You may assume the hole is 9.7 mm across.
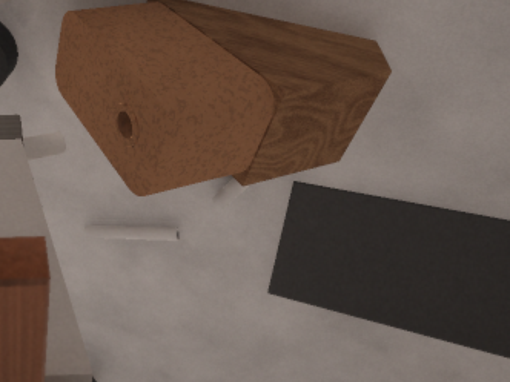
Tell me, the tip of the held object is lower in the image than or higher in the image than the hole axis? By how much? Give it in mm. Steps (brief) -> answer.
Tip at (60, 142), hole at (123, 125)
Gap along the axis ≈ 25.5 mm
Pushed straight in, it lands at (127, 129)
Its miss has a component of 4.8 px down in the image
Scale that way ≈ 2.92 px/mm
Offset = 4.8 / 2.92 = 1.6 mm
Answer: lower, 1.6 mm
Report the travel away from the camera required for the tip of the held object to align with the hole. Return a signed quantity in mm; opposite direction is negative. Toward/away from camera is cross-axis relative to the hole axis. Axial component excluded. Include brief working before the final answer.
Tip at (60, 142), hole at (123, 125)
Gap along the axis ≈ 25.5 mm
Pushed straight in, it lands at (127, 129)
Its miss has a component of 2.3 px towards the camera
Scale that way ≈ 1.48 px/mm
Offset = 2.3 / 1.48 = 1.6 mm
Answer: 1.6
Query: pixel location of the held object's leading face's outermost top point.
(58, 131)
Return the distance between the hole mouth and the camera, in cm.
17.6 cm
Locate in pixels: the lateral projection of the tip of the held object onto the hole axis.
(57, 137)
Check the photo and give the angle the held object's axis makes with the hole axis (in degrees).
2°
